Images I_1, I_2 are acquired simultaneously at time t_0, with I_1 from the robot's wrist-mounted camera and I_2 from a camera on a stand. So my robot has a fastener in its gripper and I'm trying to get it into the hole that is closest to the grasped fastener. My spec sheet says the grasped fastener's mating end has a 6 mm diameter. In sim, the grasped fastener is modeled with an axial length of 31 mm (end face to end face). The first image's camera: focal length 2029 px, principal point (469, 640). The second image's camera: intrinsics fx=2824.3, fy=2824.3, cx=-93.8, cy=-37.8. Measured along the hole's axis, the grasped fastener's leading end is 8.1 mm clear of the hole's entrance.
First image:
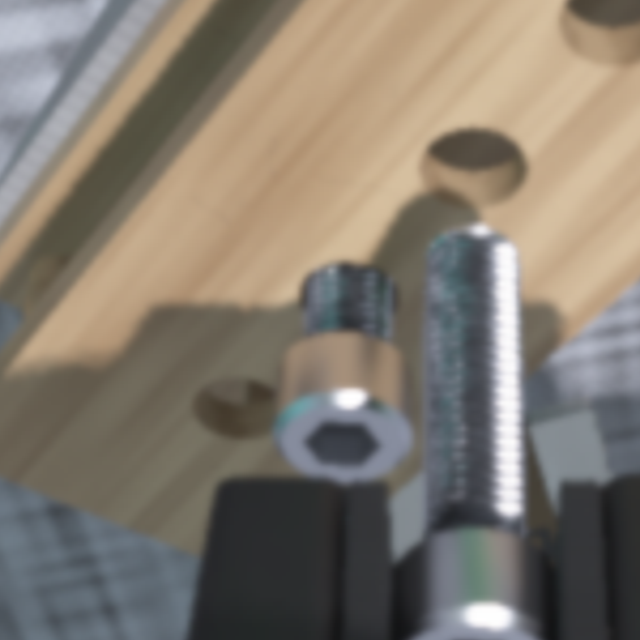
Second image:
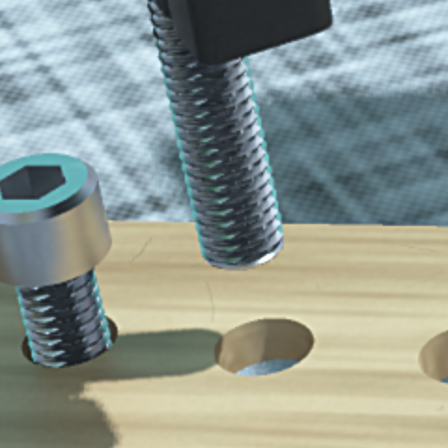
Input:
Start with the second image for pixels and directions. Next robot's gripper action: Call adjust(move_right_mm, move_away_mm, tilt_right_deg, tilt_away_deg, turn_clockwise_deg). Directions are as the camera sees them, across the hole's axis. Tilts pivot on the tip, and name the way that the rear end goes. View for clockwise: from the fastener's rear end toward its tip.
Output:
adjust(0.0, -0.1, 0, 0, 0)
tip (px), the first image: (472, 257)
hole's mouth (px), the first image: (473, 169)
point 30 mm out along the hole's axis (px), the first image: (475, 534)
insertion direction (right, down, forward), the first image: [0.00, -0.83, 0.56]
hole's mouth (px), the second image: (263, 346)
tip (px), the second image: (243, 249)
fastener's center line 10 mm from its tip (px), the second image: (217, 124)
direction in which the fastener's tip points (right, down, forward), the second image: [0.23, 0.89, 0.40]
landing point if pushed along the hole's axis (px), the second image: (263, 345)
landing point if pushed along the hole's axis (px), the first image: (472, 168)
